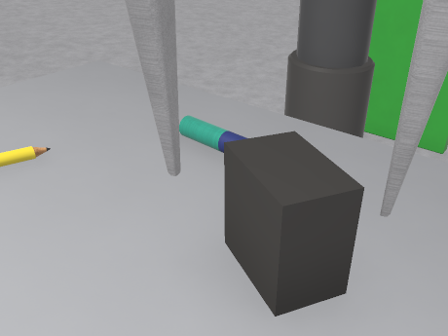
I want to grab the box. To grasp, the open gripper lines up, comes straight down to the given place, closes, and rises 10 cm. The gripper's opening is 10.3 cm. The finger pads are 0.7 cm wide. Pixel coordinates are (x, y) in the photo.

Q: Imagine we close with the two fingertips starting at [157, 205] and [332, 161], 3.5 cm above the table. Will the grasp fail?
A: No.
